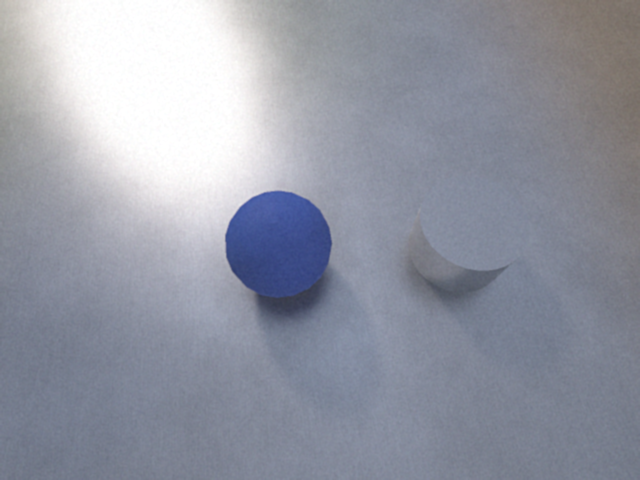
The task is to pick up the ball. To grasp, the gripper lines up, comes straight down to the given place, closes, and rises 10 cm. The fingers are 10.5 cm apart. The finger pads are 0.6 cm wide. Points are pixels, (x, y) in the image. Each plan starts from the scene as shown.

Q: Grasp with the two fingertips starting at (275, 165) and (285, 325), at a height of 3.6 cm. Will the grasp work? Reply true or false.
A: true

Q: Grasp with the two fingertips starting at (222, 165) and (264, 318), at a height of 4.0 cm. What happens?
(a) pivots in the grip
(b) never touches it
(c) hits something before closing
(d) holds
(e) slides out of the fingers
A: e

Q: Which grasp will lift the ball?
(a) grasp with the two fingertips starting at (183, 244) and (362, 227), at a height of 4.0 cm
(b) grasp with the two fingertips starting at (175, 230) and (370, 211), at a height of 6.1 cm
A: (a)
